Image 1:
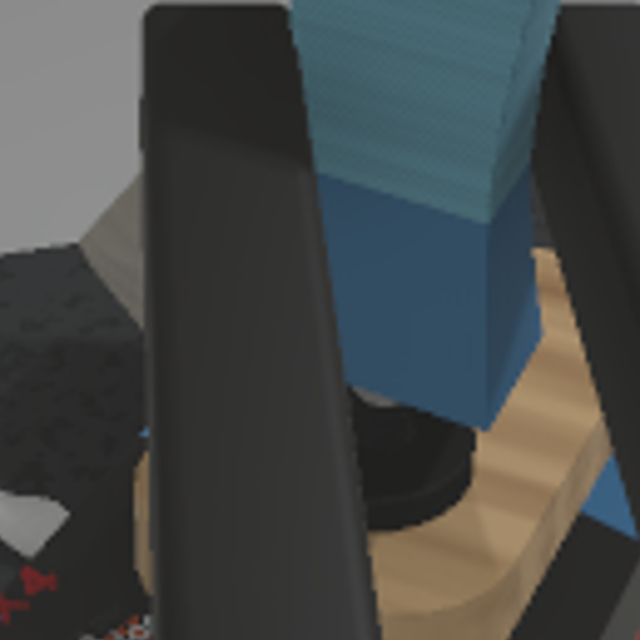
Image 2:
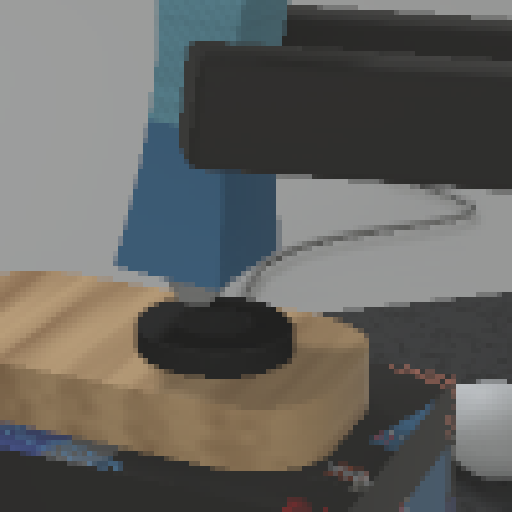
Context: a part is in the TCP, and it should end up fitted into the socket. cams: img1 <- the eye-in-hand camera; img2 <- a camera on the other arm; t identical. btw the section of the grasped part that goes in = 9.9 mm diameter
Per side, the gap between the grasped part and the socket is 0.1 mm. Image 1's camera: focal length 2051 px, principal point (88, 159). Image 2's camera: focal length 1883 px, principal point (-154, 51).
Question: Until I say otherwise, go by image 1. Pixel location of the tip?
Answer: (382, 388)
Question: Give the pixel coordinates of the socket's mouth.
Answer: (357, 426)
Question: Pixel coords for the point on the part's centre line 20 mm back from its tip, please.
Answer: (401, 219)
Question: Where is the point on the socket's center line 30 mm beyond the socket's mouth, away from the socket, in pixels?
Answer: (369, 148)
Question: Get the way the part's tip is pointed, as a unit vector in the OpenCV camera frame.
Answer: [0.00, 0.81, 0.58]
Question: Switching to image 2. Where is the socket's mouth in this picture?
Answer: (214, 321)
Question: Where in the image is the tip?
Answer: (194, 298)
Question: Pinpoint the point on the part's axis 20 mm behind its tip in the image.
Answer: (208, 162)
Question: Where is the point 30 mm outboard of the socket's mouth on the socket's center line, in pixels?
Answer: (214, 115)
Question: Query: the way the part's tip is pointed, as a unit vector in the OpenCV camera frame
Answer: [-0.06, 0.98, 0.20]
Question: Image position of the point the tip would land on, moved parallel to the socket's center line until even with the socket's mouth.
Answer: (194, 315)
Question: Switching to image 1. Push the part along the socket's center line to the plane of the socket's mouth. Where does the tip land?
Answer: (381, 410)
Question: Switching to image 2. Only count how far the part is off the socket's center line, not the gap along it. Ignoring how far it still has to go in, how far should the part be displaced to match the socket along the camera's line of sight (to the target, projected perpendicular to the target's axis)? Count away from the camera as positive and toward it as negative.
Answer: -2 mm
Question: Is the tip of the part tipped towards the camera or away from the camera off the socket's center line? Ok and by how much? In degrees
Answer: Towards, 2°
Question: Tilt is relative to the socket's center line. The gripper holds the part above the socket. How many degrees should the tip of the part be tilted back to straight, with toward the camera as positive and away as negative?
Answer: -2°
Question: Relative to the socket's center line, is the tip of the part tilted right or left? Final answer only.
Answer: Left
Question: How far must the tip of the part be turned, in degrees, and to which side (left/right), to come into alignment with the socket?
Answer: 6 degrees, right
